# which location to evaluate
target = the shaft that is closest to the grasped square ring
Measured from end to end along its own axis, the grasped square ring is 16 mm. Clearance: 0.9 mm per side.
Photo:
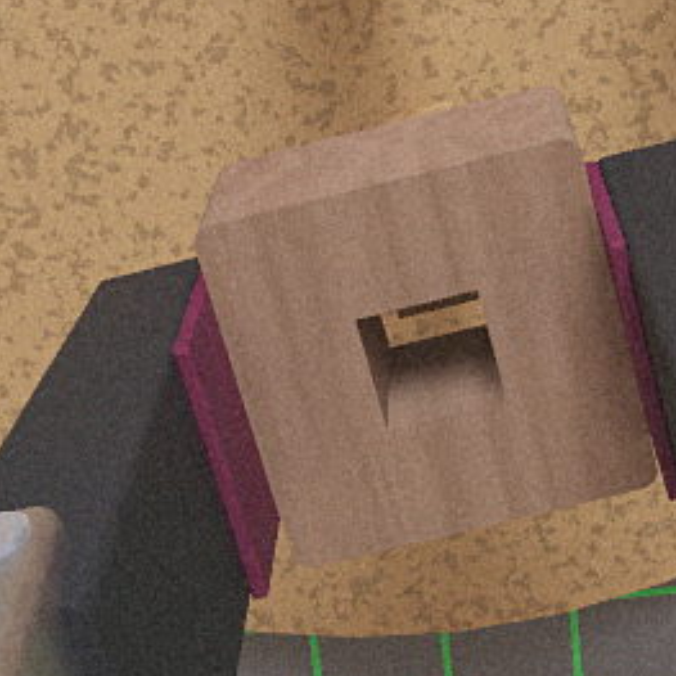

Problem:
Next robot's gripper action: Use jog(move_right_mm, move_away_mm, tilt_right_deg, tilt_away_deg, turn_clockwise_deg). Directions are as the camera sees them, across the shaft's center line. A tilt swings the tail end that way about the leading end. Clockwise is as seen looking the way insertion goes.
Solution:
jog(0.1, -0.1, 0, 0, 0)
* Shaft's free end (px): (430, 268)
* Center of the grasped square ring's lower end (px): (430, 284)
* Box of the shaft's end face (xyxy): [376, 217, 484, 319]
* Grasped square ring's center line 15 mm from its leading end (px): (431, 356)
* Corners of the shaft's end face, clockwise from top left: (376, 238), (463, 217), (484, 298), (398, 319)
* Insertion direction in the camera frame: [-0.03, -0.27, 0.96]
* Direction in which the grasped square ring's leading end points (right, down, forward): [-0.03, -0.28, 0.96]
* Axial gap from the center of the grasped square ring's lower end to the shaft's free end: 3.6 mm
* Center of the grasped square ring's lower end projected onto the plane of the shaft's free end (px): (429, 269)
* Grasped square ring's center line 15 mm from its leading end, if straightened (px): (432, 356)
